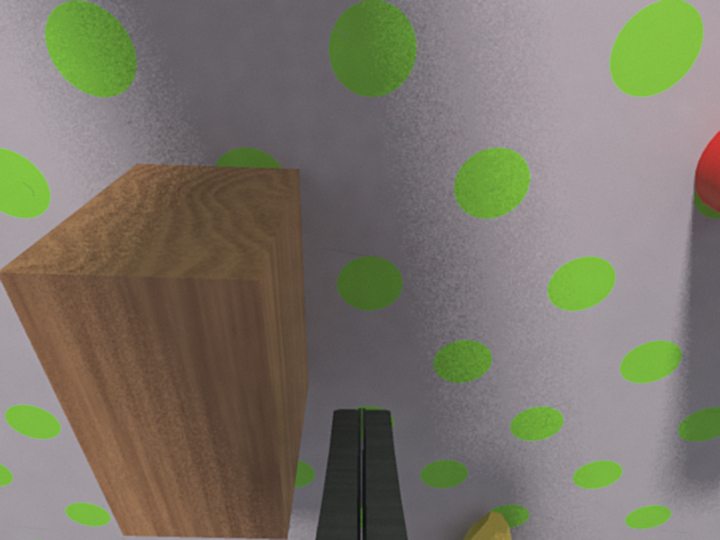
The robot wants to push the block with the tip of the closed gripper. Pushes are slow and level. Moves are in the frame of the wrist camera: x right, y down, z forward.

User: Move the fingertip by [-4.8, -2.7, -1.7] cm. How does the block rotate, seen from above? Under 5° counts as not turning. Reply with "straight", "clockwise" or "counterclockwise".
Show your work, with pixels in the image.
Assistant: The push goes from [361, 416] to [146, 319].
In the image, it goes mostly left.
The center of mass is at [212, 350]. Projected to the push's height, it's at [188, 408].
The push's line passes above the center of mass.
Pushing left, above the center of mass, turns it counterclockwise.
Answer: counterclockwise

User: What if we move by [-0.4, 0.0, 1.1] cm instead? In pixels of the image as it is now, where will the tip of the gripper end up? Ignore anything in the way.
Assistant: [348, 403]

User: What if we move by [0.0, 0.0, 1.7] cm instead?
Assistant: [361, 397]

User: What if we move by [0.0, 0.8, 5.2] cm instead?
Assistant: [361, 392]
